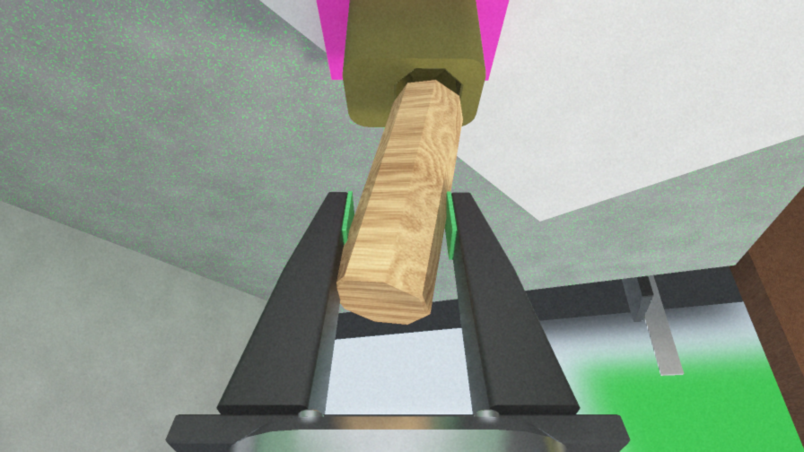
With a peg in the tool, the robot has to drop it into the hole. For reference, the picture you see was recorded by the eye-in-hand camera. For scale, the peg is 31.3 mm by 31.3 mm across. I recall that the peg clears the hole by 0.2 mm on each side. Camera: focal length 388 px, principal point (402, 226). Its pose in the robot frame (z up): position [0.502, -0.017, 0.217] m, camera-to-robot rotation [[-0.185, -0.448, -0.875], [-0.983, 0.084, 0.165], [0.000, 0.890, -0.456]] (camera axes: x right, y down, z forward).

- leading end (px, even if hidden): (428, 109)

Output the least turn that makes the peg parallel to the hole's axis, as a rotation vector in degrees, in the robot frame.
[10, -11, 0]

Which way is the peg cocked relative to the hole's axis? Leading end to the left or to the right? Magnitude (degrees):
right, 11°

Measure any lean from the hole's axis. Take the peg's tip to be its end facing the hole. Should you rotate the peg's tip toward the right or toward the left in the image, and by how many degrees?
Toward the left, 11°

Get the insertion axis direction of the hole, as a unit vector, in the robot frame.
[0.00, 0.00, -1.00]
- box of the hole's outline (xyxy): [396, 69, 460, 118]
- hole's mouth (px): (427, 95)
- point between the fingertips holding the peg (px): (399, 205)

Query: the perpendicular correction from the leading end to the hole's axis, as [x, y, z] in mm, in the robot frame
[-4.2, 0.5, 0.0]
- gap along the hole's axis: 13.3 mm

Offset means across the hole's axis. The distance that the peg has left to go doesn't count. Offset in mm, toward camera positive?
4.2 mm

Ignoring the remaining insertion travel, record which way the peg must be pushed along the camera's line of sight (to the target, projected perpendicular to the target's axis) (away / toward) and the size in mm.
Away, 4.2 mm

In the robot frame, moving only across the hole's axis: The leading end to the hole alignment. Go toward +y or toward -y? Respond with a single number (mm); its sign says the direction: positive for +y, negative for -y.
0.5

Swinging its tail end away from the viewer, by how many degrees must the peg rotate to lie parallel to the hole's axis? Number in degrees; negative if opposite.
10
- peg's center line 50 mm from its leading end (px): (408, 186)
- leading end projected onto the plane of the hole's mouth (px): (427, 89)
